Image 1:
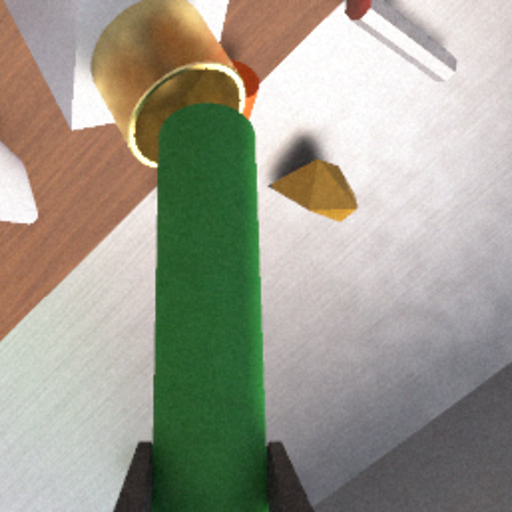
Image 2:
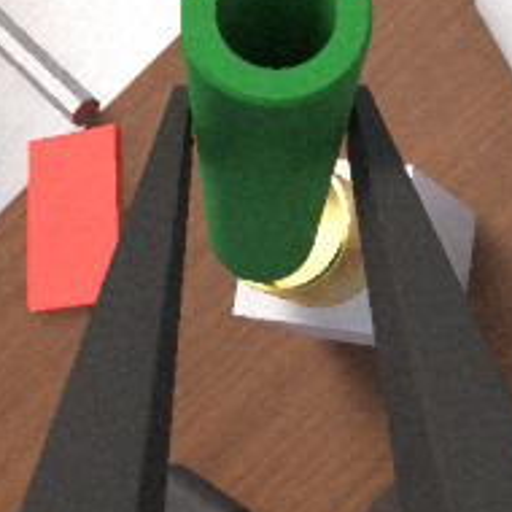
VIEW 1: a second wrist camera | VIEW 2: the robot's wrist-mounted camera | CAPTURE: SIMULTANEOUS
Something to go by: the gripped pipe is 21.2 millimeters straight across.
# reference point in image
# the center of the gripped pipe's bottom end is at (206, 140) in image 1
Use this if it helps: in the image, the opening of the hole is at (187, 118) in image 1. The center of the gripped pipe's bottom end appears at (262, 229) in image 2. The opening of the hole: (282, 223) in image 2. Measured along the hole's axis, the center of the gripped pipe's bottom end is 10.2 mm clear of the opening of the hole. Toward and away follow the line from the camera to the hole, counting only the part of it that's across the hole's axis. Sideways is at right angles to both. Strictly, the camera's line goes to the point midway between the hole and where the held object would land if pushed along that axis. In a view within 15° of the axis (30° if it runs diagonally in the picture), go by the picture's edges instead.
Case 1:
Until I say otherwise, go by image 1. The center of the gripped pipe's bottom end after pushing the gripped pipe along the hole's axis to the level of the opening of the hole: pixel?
(187, 108)
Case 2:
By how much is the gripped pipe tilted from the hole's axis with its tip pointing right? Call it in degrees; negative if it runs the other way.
23
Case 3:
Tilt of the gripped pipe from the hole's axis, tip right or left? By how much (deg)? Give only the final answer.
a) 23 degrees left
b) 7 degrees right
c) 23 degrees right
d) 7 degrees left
c
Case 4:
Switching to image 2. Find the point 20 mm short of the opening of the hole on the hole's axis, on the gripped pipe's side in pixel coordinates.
(242, 204)
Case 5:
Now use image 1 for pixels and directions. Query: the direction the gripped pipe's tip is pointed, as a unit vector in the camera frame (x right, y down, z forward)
[0.00, -0.92, 0.39]
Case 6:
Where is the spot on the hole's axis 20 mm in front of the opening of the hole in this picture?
(225, 182)
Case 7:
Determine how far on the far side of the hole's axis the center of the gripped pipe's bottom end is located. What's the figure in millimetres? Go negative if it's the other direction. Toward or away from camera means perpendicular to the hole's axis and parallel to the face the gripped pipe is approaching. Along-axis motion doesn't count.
-2.9
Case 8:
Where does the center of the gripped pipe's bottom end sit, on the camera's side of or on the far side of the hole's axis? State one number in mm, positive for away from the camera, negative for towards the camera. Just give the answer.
-2.9
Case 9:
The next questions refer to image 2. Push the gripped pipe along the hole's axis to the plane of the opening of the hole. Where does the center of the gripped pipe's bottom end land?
(282, 238)
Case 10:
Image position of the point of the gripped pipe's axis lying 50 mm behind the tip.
(266, 163)
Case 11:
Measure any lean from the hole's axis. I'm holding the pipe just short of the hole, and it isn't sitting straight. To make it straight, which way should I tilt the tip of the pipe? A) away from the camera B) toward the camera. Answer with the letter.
B
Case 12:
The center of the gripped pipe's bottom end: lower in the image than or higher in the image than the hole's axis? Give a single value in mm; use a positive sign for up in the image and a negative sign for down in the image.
-2.8
